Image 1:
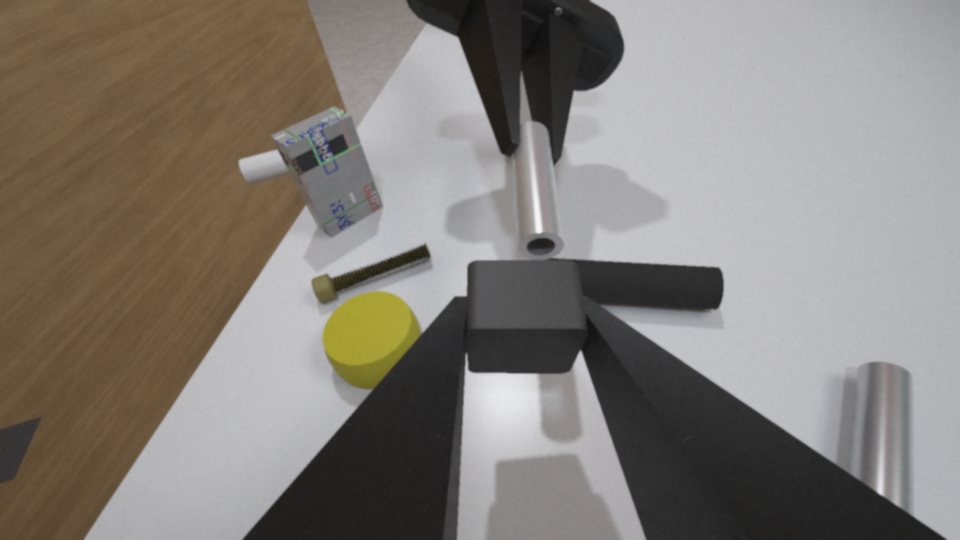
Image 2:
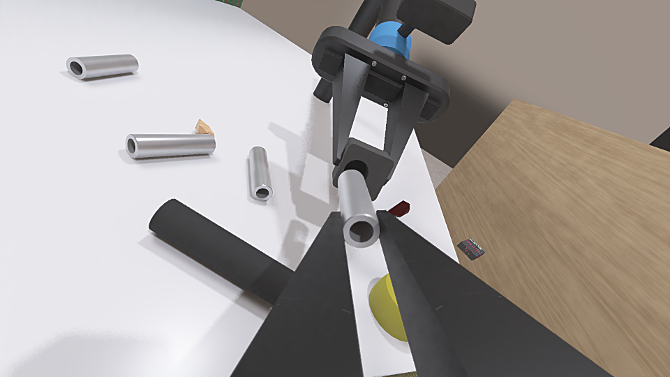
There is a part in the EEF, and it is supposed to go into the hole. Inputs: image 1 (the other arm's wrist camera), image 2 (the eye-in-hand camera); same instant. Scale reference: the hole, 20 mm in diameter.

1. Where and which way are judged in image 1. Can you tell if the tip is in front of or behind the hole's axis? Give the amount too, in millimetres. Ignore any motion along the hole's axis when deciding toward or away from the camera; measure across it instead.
behind, 3 mm
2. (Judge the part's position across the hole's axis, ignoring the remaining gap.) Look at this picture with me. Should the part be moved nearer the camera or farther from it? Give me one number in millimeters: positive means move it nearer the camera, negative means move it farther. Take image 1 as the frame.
+3 mm
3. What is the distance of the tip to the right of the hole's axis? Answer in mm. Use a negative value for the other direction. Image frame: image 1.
+5
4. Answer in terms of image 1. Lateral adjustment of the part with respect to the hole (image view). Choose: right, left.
Left
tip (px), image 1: [540, 246]
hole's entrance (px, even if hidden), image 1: [533, 290]
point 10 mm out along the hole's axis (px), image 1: [531, 269]
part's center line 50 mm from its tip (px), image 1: [532, 166]
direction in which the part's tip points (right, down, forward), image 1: [0.00, 0.82, -0.57]
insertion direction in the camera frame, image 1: [0.00, 0.82, -0.57]
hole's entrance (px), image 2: [356, 171]
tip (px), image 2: [351, 182]
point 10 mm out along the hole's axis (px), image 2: [357, 175]
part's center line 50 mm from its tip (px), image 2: [357, 212]
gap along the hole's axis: 24 mm
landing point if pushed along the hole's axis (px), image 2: [349, 172]
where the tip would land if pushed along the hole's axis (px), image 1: [545, 294]
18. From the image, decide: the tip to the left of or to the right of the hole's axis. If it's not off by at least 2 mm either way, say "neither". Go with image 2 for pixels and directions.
left
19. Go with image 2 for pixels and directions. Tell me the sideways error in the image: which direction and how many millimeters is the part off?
Left, 6 mm
